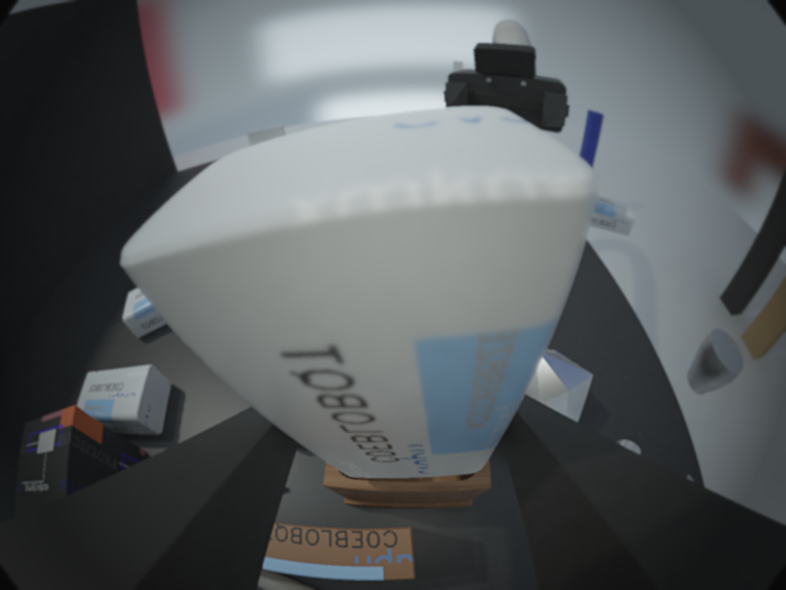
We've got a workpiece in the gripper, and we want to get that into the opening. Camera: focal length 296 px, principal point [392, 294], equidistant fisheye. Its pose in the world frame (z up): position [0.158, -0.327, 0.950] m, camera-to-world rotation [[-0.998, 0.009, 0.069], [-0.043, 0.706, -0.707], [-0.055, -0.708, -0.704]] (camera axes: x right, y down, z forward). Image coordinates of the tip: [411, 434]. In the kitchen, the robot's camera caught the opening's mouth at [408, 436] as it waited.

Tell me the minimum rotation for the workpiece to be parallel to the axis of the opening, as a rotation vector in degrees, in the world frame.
[1, -5, 0]
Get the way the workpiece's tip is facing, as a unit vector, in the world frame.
[-0.09, -0.01, -1.00]
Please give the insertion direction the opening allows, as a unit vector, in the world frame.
[0.00, 0.00, -1.00]
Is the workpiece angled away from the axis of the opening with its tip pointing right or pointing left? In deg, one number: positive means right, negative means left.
5
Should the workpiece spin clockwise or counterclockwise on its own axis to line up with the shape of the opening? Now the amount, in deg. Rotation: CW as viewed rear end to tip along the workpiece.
clockwise, 1 degree
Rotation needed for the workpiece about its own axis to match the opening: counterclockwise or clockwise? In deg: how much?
clockwise, 1 degree
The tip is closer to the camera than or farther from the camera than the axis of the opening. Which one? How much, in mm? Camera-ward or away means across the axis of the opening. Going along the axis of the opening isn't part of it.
closer, 3 mm
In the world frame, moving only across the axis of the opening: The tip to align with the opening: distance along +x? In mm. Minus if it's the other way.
1
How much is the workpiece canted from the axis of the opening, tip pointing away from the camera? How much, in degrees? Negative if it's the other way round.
0
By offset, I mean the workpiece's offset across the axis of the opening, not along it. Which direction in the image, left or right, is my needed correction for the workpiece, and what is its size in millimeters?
Left, 1 mm
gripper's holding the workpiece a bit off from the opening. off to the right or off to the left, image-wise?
to the right
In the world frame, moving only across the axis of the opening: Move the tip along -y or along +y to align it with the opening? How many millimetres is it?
-y, 3 mm
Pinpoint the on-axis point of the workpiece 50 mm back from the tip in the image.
[382, 340]
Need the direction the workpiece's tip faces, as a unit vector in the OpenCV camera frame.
[0.15, 0.70, 0.70]
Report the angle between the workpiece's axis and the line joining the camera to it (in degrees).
18 degrees
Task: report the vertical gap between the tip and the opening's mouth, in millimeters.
10 mm
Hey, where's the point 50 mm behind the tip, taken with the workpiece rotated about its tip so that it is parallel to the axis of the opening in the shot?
[411, 337]
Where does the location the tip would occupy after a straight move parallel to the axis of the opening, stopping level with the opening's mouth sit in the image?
[411, 443]
